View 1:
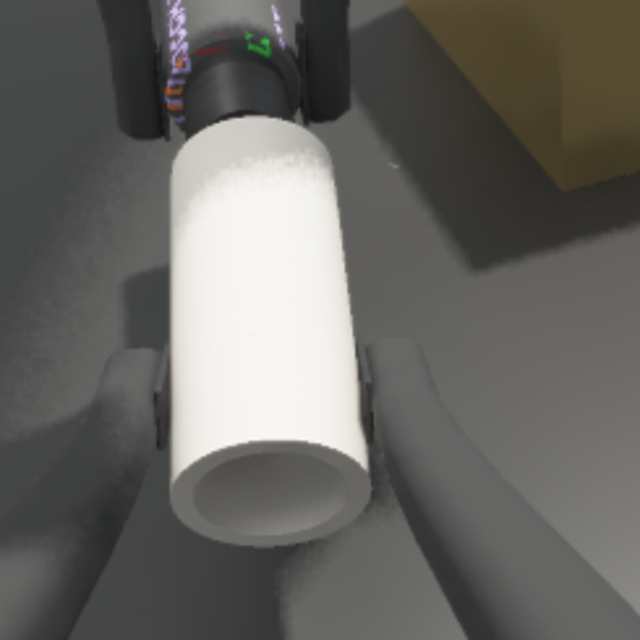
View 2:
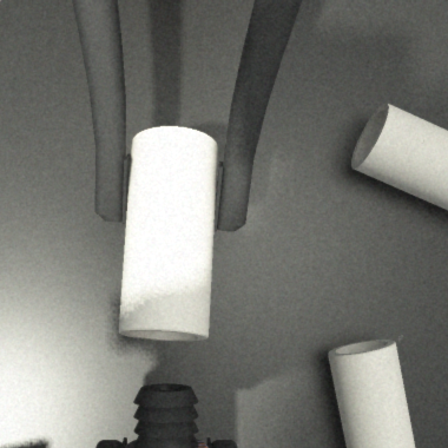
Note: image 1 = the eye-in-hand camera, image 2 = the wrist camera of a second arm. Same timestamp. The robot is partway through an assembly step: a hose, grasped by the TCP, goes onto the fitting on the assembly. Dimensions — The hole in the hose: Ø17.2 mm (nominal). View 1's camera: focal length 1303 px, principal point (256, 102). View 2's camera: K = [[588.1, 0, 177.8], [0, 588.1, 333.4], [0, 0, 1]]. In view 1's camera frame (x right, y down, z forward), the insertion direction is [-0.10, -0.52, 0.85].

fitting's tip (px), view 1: (243, 147)
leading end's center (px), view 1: (252, 174)
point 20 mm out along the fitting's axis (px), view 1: (256, 229)
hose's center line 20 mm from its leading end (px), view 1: (259, 288)
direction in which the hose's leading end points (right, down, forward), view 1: [-0.04, -0.68, 0.73]
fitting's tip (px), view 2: (165, 387)
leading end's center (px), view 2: (163, 335)
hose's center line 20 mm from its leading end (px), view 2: (168, 256)
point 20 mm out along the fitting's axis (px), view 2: (165, 309)
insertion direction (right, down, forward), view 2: [0.01, 1.00, 0.07]
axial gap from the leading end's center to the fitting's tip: 13.6 mm
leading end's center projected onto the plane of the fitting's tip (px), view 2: (163, 390)
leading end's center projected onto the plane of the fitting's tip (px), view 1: (243, 120)

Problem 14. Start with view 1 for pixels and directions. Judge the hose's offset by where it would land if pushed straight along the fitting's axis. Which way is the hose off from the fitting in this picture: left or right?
right

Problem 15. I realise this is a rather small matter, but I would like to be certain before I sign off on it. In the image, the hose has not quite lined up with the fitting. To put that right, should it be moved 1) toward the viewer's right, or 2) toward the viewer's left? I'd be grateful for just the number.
2

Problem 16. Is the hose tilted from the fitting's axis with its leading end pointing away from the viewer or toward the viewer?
toward

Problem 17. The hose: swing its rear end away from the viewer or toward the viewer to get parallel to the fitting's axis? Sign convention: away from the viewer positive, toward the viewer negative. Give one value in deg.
-11

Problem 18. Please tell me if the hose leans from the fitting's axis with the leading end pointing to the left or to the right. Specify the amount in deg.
4 deg right

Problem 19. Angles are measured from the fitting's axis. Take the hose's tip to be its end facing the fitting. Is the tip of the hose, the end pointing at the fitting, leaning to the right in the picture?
Yes

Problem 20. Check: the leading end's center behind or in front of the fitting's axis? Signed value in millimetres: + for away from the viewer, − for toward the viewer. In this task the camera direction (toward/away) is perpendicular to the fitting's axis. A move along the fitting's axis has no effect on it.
-4.7

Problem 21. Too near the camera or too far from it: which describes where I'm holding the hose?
Too near the camera.

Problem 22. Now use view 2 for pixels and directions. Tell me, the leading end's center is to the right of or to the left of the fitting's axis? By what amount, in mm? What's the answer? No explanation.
0.5 mm left
